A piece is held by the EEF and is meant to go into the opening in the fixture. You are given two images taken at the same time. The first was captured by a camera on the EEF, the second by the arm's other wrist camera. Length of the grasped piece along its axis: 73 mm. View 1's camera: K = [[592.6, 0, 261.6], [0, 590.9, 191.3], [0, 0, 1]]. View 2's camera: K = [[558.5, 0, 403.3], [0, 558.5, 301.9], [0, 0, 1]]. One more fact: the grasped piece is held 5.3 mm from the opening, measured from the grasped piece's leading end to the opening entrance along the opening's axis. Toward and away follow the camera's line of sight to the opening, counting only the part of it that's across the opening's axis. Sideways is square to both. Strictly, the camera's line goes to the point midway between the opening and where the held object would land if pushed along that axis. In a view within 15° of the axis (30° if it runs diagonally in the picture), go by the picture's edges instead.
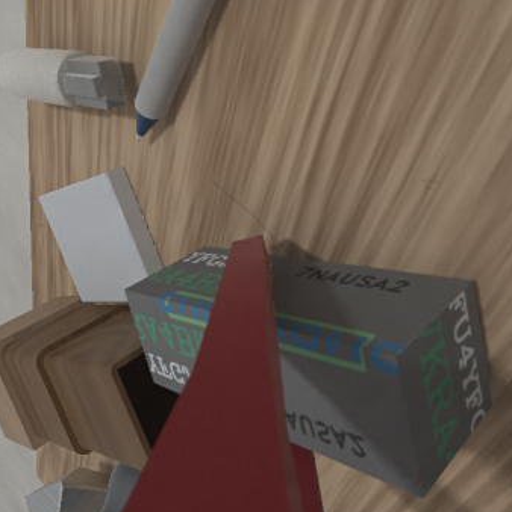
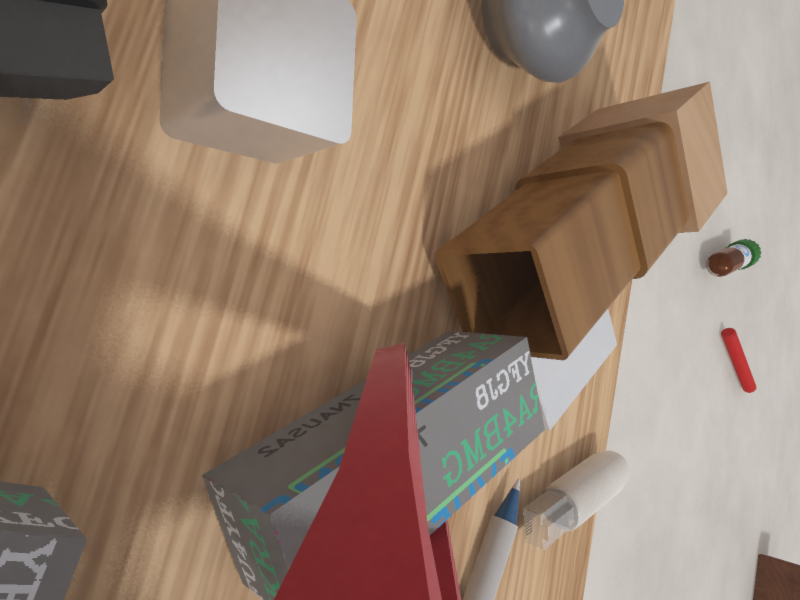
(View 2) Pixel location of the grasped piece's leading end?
(495, 377)

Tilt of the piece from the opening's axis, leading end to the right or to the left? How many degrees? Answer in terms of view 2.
right, 8°

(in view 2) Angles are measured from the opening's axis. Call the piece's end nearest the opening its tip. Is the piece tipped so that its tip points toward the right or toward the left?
Its tip points toward the right.

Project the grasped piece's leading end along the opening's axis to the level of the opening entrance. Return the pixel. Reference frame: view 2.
(506, 366)

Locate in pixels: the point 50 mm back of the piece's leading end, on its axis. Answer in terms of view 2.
(350, 483)

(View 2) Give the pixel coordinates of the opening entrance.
(498, 303)

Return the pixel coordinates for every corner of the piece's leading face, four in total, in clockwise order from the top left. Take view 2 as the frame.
(449, 330), (527, 336), (545, 429), (468, 412)

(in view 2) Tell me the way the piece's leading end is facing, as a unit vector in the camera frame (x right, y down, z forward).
[0.69, -0.34, 0.64]

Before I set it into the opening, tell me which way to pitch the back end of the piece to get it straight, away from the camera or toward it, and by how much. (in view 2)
Away from the camera by 7°

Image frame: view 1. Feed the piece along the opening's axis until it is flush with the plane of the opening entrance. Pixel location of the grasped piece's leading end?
(168, 312)

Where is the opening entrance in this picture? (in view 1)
(183, 389)

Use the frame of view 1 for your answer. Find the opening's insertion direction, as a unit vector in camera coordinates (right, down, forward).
[-0.64, 0.16, 0.75]

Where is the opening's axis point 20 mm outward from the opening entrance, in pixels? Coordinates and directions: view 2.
(450, 348)

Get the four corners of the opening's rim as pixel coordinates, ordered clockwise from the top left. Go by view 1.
(116, 369), (203, 314), (241, 406), (160, 472)

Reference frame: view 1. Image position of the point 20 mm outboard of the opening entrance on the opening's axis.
(230, 397)

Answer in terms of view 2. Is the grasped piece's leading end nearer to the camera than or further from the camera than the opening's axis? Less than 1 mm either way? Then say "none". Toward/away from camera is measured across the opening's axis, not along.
further

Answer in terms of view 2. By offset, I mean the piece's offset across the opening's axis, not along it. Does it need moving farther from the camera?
No.

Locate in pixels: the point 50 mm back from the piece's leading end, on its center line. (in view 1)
(338, 354)

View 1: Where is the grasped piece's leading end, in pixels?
(179, 311)
